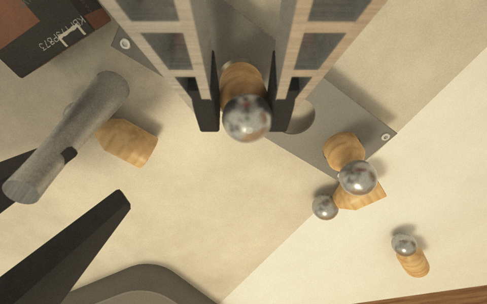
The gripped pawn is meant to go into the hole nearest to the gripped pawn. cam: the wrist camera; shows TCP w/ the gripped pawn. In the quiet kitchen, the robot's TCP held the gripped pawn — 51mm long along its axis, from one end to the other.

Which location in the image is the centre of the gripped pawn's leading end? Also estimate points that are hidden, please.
[240, 83]
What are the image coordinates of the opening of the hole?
[239, 80]
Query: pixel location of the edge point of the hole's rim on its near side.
[238, 58]
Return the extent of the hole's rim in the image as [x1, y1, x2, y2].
[217, 58, 262, 101]
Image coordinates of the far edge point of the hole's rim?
[241, 101]
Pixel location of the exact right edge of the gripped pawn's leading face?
[261, 81]
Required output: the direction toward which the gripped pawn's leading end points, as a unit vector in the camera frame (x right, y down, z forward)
[-0.07, -0.54, 0.84]
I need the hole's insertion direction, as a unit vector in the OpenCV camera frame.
[-0.04, -0.59, 0.81]
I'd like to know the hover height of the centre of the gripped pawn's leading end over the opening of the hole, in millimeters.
3.5 mm
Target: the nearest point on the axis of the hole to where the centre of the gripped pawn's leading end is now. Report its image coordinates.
[240, 83]
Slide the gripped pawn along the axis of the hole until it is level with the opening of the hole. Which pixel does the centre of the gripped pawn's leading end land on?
[240, 80]
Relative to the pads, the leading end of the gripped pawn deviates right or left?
Left
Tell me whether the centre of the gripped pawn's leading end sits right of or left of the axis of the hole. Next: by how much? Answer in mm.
Right, 0.5 mm
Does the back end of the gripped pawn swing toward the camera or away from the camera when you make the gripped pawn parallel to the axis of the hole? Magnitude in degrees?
Away, 3 deg
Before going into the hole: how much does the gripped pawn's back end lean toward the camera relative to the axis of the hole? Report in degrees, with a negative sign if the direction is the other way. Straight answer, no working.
3
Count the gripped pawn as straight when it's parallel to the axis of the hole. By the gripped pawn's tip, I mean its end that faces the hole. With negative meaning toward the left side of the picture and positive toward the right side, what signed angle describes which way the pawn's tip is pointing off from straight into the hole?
-2°
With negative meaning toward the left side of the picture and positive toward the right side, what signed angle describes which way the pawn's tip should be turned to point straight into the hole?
+2°
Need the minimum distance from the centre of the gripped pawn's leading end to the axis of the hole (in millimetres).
0.5 mm
